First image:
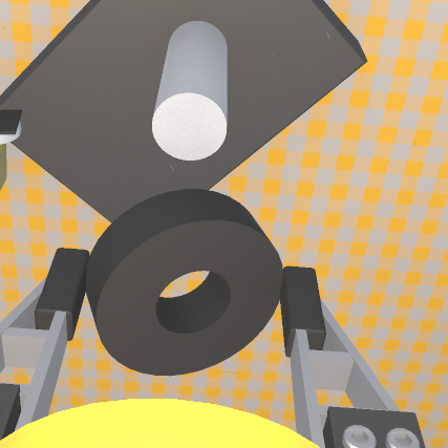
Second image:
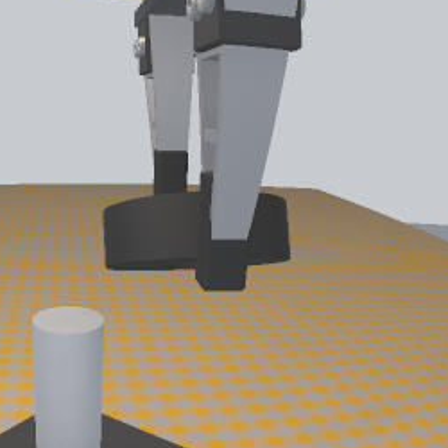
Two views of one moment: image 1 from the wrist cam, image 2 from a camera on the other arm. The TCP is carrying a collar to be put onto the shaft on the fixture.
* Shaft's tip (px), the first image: (189, 127)
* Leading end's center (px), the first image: (176, 268)
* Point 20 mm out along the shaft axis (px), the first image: (185, 167)
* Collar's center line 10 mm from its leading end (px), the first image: (188, 291)
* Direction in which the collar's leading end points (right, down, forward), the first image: [-0.34, -0.52, 0.78]
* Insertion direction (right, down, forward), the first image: [0.01, -0.56, 0.83]
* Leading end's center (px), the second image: (198, 264)
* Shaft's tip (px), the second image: (68, 319)
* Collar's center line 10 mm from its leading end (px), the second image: (195, 226)
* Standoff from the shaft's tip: 14.7 mm
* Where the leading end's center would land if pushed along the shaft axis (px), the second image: (194, 318)
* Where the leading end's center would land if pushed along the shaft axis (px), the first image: (180, 235)

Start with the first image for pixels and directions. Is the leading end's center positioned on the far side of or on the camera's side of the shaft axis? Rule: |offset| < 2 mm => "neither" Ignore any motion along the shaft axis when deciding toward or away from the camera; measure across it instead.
Far side

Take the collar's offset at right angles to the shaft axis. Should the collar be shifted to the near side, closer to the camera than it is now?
Yes

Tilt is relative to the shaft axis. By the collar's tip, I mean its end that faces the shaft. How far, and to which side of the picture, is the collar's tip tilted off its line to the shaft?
20° to the left
